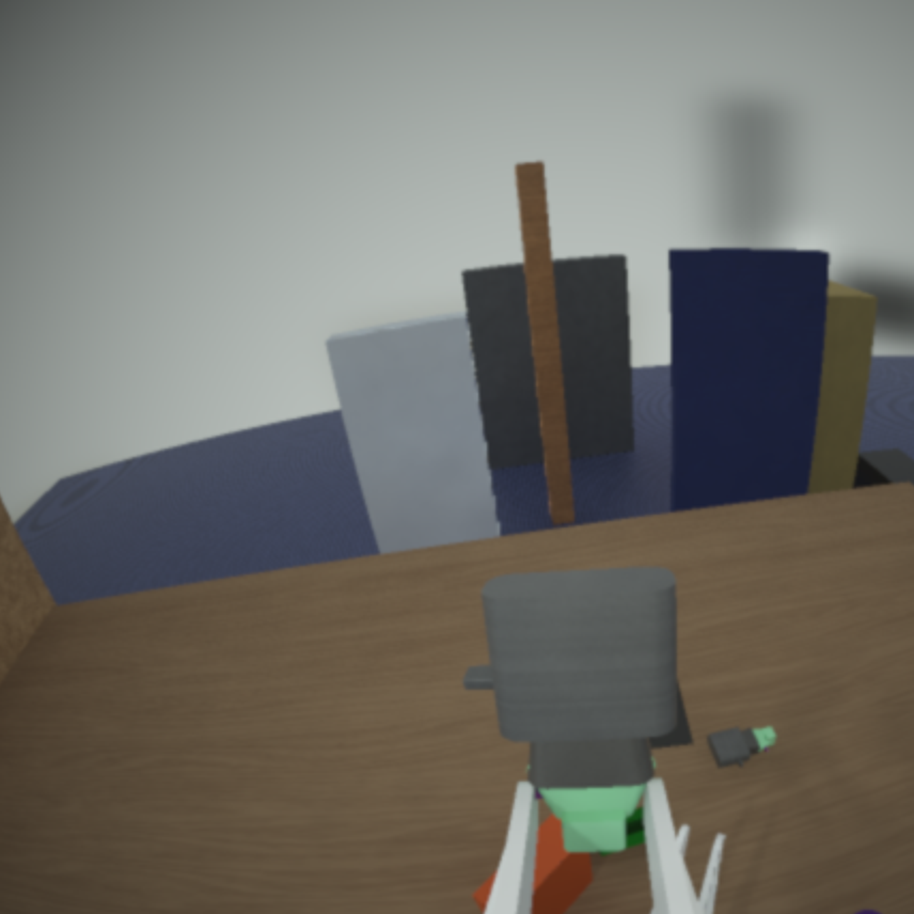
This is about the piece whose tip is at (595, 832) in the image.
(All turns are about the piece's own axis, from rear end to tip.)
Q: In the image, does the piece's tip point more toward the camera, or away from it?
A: Away
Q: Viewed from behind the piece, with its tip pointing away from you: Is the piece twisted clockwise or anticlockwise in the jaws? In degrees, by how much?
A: Clockwise, 1°
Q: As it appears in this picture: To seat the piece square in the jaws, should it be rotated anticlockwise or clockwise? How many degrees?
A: Anticlockwise, 1°
